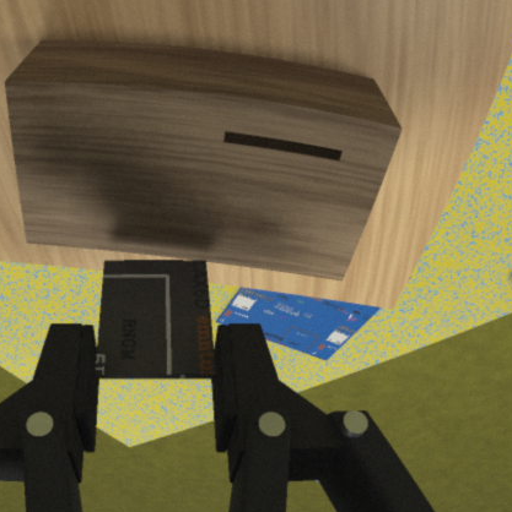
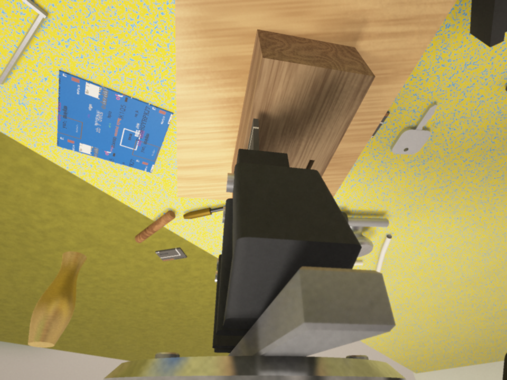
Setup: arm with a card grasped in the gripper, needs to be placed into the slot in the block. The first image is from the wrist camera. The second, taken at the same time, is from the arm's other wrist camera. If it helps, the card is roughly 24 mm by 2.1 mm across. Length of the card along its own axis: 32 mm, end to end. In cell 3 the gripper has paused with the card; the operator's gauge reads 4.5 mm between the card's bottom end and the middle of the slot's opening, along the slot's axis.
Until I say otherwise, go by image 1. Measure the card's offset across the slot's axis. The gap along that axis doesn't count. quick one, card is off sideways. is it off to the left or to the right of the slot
to the left
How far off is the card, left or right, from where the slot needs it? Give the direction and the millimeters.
26.9 mm left
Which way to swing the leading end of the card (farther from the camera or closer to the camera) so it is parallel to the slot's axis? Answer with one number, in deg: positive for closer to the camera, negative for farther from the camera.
-3
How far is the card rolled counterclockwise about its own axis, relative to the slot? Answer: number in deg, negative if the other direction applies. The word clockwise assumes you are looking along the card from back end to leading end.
3
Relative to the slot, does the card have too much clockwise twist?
No.
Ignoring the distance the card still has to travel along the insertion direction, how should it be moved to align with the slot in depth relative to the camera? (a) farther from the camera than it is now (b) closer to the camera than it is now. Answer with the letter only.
b
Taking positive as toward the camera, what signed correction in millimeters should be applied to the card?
+30.8 mm
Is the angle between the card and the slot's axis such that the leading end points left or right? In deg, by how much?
6° left
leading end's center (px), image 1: [155, 262]
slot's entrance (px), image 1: [283, 145]
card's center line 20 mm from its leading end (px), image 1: [155, 329]
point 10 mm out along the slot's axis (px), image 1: [287, 171]
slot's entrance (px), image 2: [304, 177]
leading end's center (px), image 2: [251, 139]
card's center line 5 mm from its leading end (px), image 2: [251, 148]
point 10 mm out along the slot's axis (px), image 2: [307, 191]
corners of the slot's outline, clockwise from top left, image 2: [309, 159], [314, 160], [299, 192], [295, 192]
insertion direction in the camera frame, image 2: [-0.06, -0.76, 0.65]
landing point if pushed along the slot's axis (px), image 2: [251, 133]
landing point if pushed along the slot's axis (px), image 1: [157, 249]
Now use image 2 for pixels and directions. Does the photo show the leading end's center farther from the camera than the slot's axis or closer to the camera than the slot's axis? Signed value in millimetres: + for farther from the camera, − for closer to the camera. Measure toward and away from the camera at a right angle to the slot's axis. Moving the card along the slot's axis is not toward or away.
-35.0
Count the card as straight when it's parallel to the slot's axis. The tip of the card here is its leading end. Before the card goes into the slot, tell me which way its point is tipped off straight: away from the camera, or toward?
Toward
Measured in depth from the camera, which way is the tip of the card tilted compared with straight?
Toward the camera
